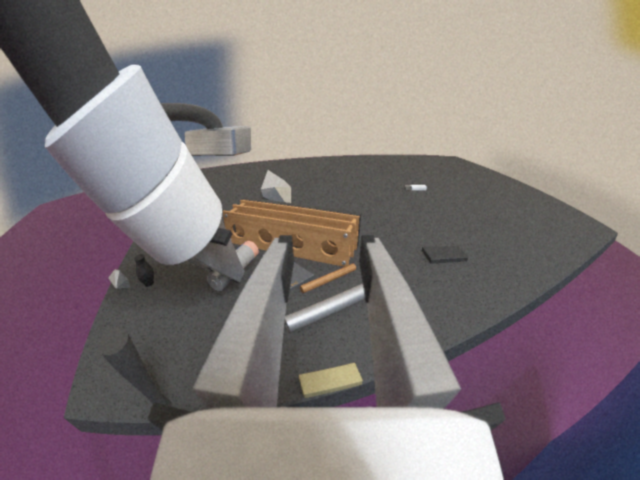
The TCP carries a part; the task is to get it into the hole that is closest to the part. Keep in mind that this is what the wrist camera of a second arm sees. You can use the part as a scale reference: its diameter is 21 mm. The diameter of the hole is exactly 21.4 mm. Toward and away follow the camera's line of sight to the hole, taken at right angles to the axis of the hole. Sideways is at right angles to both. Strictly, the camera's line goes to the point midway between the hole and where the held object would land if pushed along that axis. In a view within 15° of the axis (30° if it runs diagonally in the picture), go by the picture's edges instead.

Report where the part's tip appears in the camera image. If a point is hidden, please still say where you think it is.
[251, 248]

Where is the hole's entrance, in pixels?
[264, 236]

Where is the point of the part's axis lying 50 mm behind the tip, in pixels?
[226, 271]

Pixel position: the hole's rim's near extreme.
[269, 231]

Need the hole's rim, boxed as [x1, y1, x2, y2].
[257, 228, 272, 243]

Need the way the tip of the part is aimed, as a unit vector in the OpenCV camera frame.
[0.32, -0.45, 0.83]

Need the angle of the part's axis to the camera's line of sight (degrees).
46 deg

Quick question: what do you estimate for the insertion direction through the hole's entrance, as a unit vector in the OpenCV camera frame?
[0.32, -0.45, 0.83]

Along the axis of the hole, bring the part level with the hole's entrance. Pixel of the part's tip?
[265, 236]
